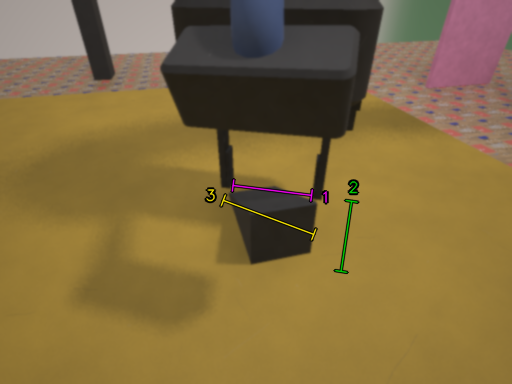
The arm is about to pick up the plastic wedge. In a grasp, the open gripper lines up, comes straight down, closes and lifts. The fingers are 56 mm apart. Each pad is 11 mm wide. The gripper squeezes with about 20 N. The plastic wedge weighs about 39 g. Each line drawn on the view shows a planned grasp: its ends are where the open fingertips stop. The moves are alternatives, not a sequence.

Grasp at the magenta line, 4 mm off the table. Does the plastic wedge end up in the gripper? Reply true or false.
false

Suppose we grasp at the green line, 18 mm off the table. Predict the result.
The fingers miss it, and close on air.
